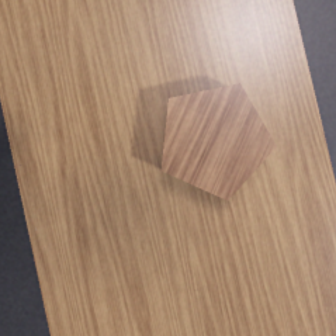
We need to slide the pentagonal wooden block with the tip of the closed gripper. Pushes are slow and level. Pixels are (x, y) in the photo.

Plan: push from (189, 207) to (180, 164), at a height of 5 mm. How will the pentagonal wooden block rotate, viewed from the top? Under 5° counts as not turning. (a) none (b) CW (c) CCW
b
